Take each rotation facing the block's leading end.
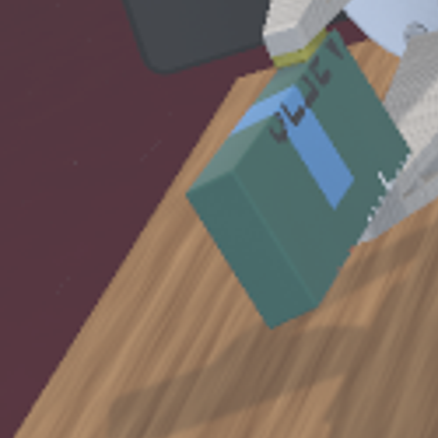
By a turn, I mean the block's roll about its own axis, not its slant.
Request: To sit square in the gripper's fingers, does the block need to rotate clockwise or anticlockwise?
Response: Clockwise
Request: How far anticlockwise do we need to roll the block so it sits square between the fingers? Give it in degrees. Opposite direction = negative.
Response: -12
